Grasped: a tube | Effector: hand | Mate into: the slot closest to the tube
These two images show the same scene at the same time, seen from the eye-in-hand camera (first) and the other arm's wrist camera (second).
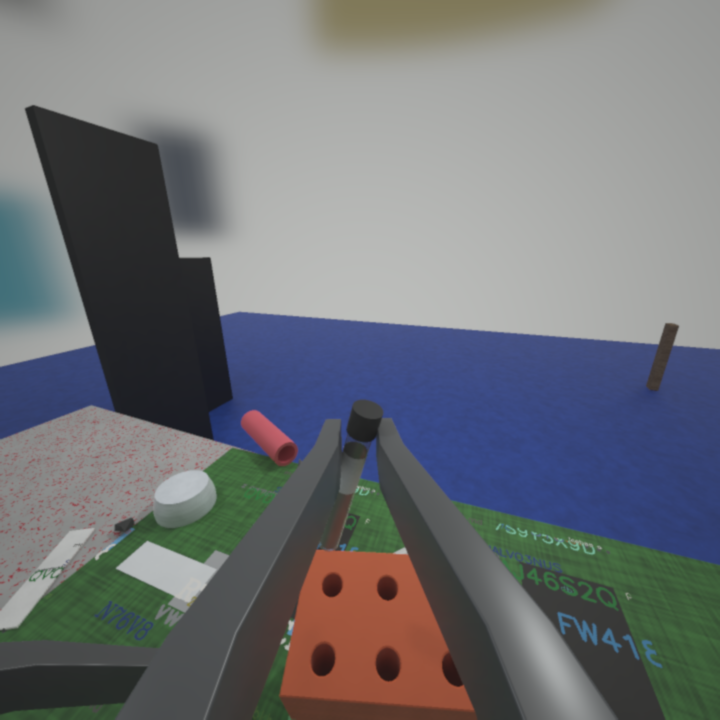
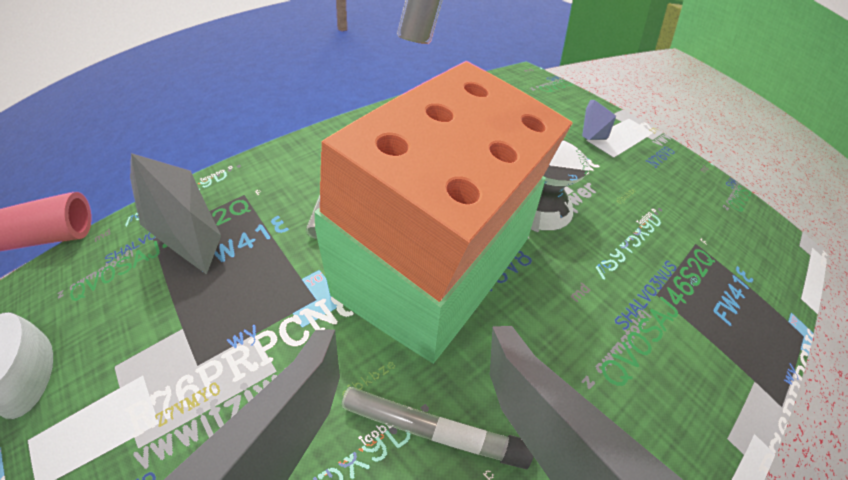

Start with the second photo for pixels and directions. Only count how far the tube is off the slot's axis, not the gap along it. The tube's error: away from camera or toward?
Away from the camera.
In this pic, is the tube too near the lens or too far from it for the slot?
Too far
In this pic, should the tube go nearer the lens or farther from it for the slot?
Nearer
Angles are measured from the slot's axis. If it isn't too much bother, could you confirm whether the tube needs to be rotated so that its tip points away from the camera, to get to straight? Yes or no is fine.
Yes
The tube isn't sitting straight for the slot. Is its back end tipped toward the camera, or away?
Away
